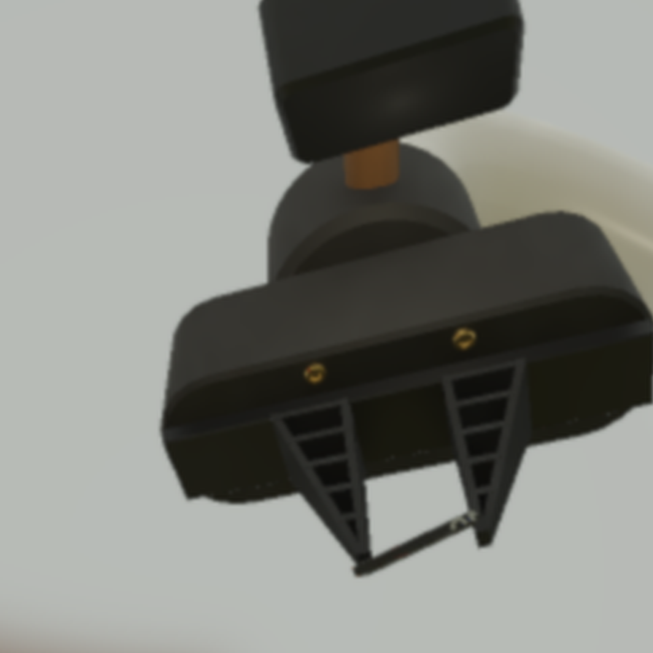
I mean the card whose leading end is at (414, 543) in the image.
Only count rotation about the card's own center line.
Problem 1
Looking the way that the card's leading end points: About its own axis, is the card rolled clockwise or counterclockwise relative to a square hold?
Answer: Clockwise
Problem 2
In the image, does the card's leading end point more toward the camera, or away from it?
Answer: Toward
